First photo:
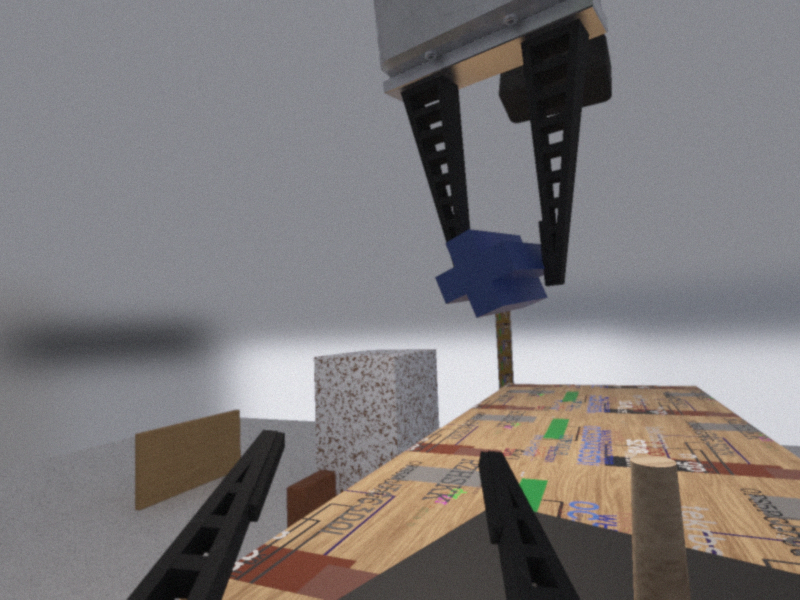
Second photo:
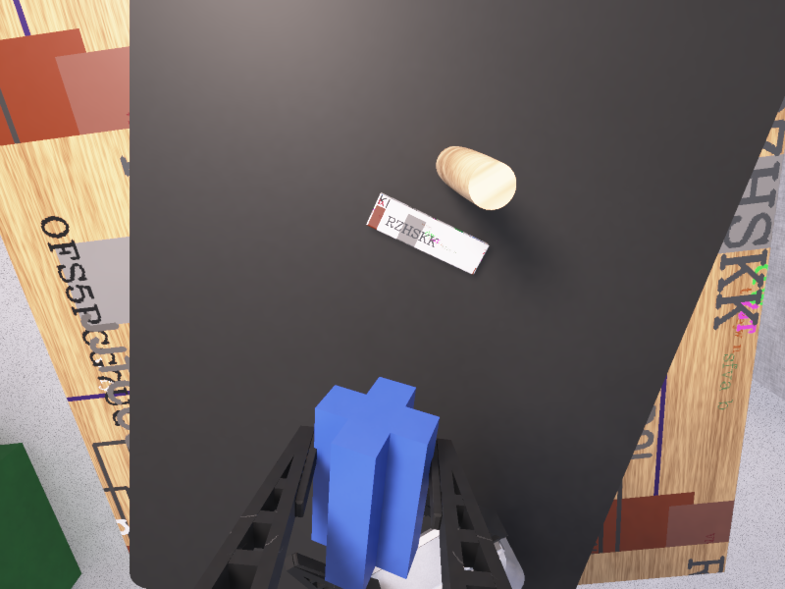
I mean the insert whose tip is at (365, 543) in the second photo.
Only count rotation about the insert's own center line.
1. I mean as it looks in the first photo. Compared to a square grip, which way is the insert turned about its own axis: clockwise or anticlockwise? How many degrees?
anticlockwise, 19°
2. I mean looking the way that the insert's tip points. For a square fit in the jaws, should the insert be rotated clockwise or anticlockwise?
anticlockwise
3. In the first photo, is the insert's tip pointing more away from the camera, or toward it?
toward
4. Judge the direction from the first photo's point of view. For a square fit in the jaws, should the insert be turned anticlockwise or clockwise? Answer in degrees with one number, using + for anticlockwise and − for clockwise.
-19
